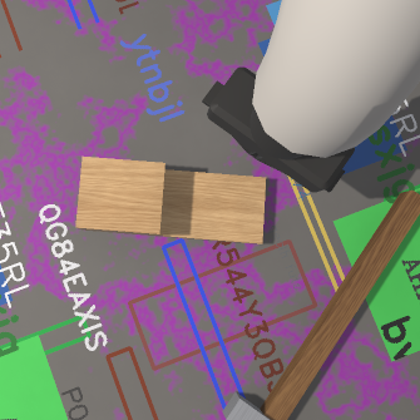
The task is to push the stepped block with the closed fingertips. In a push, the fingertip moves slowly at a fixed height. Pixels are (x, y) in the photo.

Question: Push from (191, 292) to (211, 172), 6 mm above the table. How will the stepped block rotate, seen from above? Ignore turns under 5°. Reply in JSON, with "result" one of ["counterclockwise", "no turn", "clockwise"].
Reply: {"result": "counterclockwise"}
